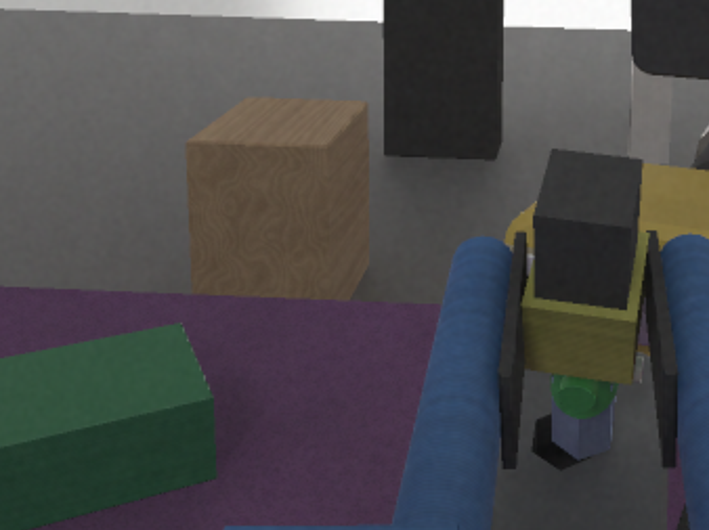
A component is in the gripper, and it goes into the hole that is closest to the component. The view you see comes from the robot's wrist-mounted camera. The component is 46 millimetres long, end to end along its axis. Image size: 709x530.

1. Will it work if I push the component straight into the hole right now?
No. Swing the component's rear end 3.1° to the near side, pivoting on its tip. Twist it 4.3° counterclockwise, as seen from its rear end. Move the component 2.7 mm left and 1.1 mm to the far side. Then push it straight in.
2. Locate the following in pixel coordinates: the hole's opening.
[563, 438]
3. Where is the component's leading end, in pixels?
[583, 432]
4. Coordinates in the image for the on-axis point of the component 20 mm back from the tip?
[585, 337]
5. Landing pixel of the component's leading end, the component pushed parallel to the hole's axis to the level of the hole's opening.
[583, 445]
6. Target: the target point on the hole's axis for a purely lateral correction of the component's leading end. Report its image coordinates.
[563, 425]
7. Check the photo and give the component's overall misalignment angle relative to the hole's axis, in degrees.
3.2°
